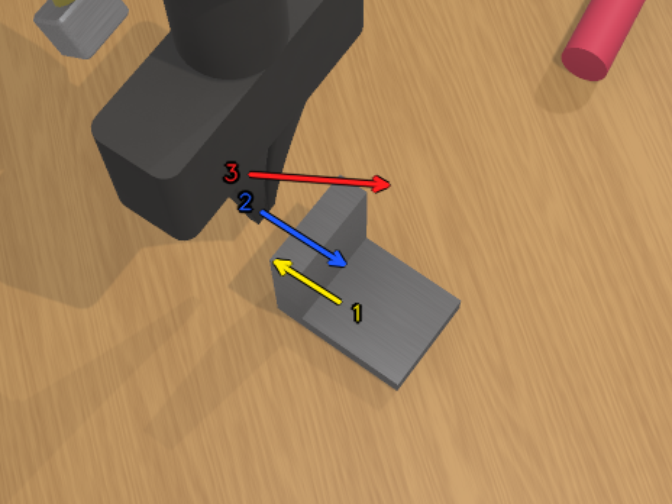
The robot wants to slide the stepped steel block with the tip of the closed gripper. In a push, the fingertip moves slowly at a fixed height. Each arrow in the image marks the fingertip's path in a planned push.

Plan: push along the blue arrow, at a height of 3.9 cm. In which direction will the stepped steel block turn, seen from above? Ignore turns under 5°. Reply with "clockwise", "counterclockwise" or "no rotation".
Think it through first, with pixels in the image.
The push goes from [262, 212] to [343, 263].
In the image, it goes mostly right.
The center of mass is at [344, 276]. Projected to the push's height, it's at [344, 262].
The push's line passes through the center of mass.
Pushing right, through the center of mass, slides it with almost no turn.
Answer: no rotation
